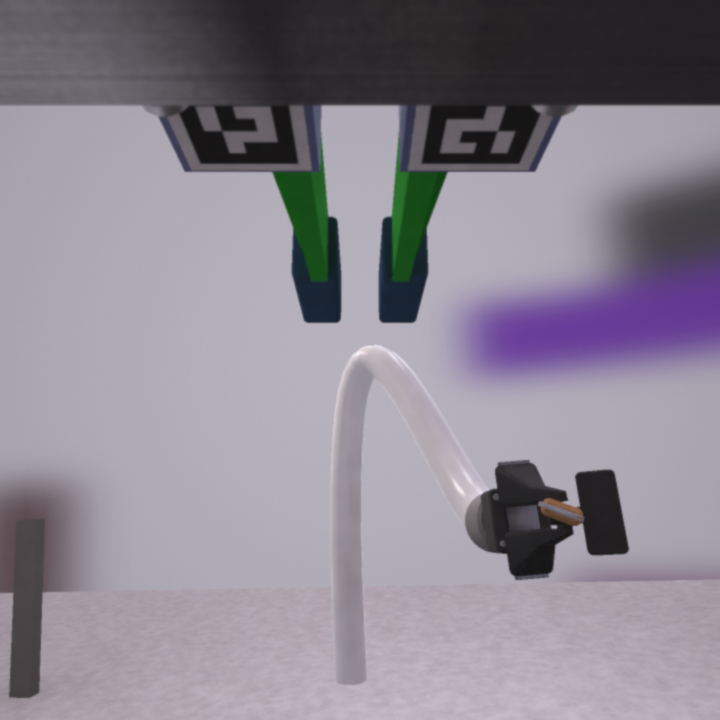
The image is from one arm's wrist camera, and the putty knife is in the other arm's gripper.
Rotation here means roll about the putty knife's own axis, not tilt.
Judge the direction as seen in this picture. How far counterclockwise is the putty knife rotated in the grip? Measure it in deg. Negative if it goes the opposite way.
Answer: -26

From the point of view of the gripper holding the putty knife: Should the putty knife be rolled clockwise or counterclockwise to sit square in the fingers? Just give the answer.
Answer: clockwise
